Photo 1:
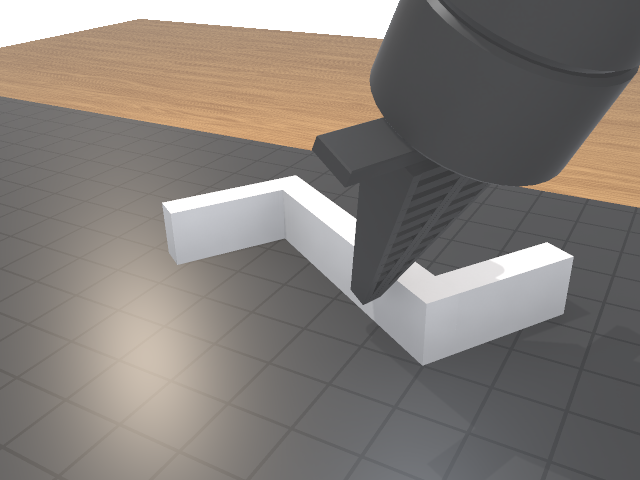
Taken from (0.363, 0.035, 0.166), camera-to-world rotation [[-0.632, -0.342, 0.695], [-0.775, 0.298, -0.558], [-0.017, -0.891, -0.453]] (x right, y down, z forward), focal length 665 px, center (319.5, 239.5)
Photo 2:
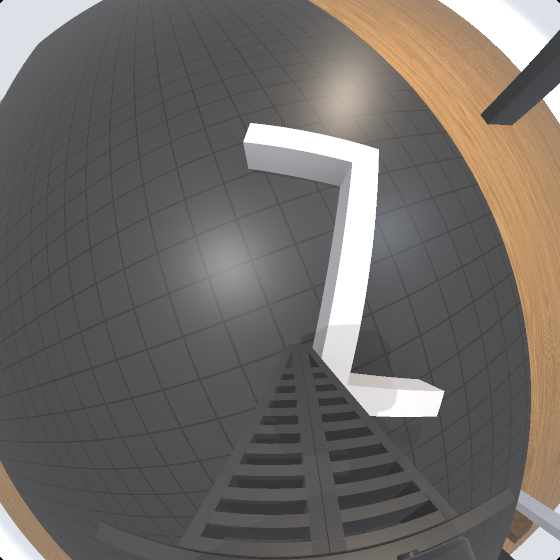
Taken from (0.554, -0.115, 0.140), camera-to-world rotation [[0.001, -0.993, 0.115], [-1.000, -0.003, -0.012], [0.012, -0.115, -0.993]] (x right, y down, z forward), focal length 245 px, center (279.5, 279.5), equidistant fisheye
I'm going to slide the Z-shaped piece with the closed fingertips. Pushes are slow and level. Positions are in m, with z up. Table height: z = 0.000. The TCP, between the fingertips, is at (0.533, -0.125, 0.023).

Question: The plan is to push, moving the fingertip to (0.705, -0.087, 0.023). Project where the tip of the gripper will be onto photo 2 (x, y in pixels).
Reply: (240, 85)

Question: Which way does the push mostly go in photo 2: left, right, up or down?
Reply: up

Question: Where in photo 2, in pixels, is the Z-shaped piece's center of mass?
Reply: (346, 269)

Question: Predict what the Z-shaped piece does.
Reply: It slides, and turns clockwise by about 10° (seen from above).

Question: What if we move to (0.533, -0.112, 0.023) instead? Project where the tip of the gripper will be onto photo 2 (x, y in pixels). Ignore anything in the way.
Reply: (271, 351)

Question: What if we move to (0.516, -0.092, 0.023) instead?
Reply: (230, 383)
